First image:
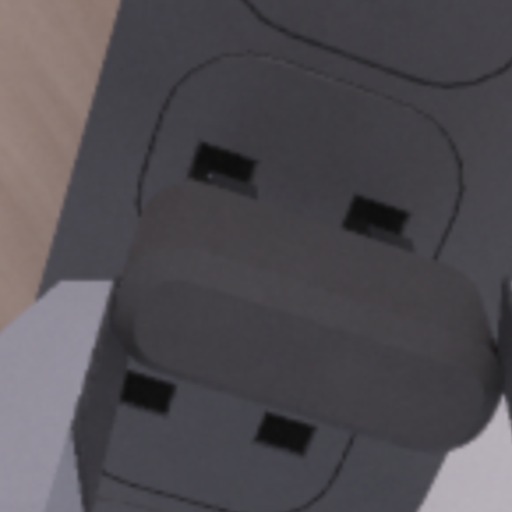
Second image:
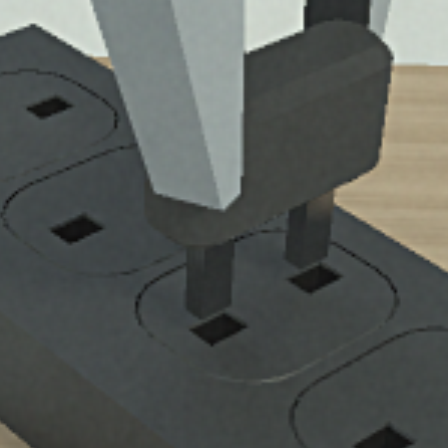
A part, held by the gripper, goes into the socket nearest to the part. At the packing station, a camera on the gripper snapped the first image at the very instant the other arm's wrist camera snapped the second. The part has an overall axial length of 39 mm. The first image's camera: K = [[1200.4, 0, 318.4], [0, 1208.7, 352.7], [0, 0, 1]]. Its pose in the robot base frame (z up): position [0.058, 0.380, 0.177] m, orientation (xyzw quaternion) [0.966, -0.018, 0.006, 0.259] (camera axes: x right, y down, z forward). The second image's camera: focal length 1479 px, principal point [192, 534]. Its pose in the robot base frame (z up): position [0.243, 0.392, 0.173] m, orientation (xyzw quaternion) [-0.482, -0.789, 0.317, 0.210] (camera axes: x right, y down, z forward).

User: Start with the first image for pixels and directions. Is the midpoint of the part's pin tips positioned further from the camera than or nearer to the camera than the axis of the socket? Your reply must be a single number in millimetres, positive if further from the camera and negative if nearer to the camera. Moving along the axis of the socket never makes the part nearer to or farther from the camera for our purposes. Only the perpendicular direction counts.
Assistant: 1.5
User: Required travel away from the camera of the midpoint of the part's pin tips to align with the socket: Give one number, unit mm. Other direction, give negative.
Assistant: -1.5
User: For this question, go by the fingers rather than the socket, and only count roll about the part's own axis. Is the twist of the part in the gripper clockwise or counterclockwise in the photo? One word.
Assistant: clockwise
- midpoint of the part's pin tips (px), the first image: [308, 217]
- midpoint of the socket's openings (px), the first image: [299, 197]
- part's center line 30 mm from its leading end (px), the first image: [311, 325]
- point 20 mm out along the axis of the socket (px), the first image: [300, 262]
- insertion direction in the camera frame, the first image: [-0.02, -0.50, 0.87]
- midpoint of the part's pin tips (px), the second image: [257, 284]
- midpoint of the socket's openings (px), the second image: [267, 301]
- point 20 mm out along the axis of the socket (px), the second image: [275, 197]
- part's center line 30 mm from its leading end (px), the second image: [270, 120]
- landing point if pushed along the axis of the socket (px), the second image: [256, 302]
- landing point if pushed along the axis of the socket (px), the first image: [308, 207]
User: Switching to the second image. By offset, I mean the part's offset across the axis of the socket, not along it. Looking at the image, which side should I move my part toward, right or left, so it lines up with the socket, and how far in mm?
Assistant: Right, 1.8 mm
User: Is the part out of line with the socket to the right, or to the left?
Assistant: left
